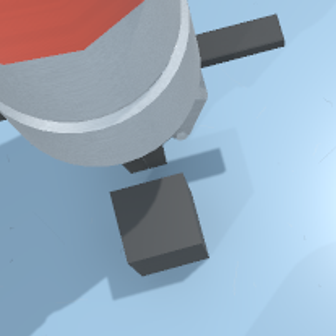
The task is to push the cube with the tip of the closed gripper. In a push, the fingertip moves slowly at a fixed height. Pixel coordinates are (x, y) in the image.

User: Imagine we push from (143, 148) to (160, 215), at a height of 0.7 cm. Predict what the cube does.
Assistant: It slides along with almost no turn.
